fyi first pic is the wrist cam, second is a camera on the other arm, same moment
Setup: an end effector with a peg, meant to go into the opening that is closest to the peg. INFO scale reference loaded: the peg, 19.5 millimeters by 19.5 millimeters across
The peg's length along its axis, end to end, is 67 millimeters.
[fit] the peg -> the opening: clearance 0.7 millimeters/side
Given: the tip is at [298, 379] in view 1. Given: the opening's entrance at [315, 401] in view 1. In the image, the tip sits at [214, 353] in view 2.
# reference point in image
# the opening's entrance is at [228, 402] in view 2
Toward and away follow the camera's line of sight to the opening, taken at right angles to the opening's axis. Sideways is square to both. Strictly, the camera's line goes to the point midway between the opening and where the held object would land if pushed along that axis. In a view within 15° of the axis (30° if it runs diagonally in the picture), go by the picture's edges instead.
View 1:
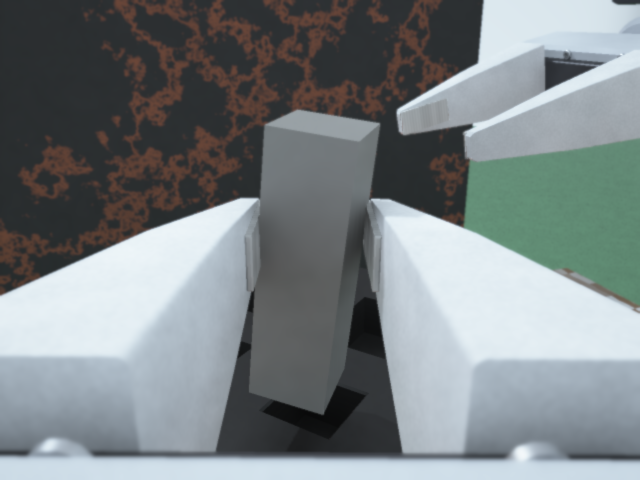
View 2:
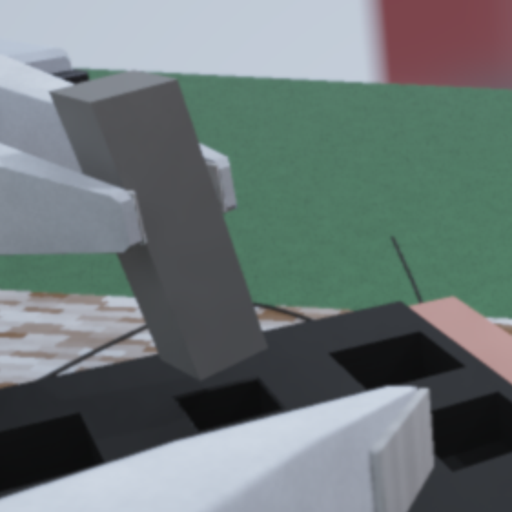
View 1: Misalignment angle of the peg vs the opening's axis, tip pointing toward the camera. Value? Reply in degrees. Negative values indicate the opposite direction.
-4.1
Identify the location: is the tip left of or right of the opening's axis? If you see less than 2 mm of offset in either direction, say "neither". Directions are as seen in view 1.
left
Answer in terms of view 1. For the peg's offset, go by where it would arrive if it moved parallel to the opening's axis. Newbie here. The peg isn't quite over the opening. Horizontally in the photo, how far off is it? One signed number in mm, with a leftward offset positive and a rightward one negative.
+4.3 mm
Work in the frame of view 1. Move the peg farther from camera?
Yes
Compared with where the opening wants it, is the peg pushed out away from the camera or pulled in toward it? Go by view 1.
Pulled in
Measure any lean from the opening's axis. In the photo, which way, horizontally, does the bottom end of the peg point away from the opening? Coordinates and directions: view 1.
Left
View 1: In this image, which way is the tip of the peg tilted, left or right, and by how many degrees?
Left, 6.1 degrees
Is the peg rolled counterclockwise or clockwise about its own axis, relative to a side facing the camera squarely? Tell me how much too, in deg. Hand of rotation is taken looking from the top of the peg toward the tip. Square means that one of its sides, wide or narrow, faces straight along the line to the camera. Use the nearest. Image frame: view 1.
15.9 degrees clockwise
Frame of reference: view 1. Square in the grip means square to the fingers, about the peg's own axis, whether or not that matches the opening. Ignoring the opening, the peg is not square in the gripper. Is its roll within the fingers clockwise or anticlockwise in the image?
Clockwise
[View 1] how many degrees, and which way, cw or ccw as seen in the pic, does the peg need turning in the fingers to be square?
17.5° ccw
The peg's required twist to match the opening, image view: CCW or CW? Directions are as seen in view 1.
CW
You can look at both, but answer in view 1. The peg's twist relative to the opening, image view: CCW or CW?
CCW
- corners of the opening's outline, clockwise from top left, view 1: [261, 410], [304, 371], [366, 393], [328, 437]
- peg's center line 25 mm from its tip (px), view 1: [307, 296]
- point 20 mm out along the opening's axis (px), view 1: [314, 338]
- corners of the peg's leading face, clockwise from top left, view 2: [160, 359], [227, 328], [268, 347], [200, 380]
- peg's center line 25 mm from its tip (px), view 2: [180, 264]
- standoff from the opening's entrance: 11.1 mm
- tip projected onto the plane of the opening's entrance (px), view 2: [222, 391]
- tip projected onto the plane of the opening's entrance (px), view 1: [299, 415]
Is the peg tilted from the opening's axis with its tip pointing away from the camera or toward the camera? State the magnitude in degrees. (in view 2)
1.5 degrees away
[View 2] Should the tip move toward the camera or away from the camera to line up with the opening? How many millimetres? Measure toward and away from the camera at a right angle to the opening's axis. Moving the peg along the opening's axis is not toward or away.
6.9 mm toward
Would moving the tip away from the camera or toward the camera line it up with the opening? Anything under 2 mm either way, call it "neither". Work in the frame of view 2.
toward
